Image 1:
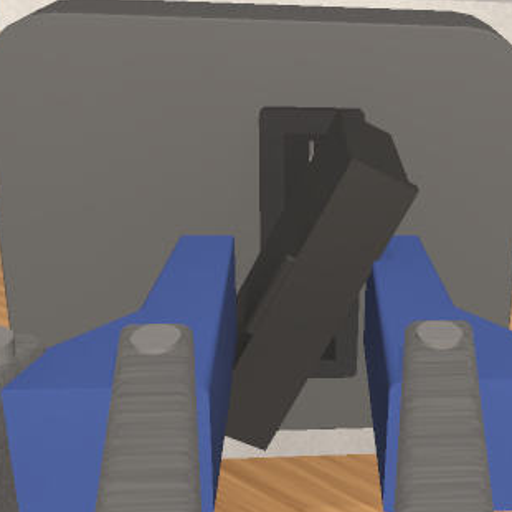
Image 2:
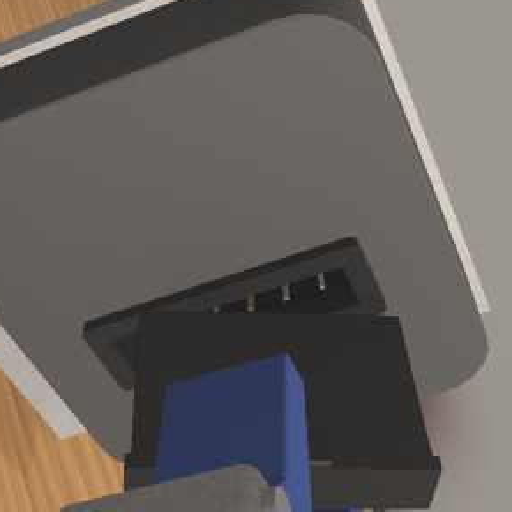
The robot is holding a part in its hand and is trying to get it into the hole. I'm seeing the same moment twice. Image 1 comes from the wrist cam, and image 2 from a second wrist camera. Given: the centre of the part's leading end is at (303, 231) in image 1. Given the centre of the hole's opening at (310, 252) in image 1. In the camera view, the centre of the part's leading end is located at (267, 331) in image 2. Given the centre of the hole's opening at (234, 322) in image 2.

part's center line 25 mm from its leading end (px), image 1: (306, 309)
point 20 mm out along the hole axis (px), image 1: (311, 313)
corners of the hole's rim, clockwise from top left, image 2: (109, 340), (342, 266), (360, 304), (133, 373)
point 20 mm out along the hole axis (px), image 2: (239, 432)
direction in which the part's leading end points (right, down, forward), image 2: [-0.04, -0.56, 0.83]
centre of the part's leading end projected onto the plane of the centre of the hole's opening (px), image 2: (265, 307)
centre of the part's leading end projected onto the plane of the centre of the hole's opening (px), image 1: (303, 218)
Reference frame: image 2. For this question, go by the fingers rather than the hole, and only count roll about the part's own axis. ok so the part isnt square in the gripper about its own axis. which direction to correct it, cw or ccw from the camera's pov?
ccw
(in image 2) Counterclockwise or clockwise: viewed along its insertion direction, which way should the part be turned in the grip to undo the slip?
It should be turned counterclockwise in the grip.
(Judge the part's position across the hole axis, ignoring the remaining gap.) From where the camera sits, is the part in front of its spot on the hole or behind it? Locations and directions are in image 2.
in front
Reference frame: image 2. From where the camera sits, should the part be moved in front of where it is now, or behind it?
behind
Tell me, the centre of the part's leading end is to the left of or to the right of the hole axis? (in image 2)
right
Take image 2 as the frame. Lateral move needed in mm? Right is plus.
-5 mm
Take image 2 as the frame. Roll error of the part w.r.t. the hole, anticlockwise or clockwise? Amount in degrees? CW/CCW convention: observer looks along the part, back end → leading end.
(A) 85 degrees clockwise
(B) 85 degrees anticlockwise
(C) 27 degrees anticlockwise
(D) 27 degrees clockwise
D
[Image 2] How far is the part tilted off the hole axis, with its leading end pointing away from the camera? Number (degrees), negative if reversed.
-1
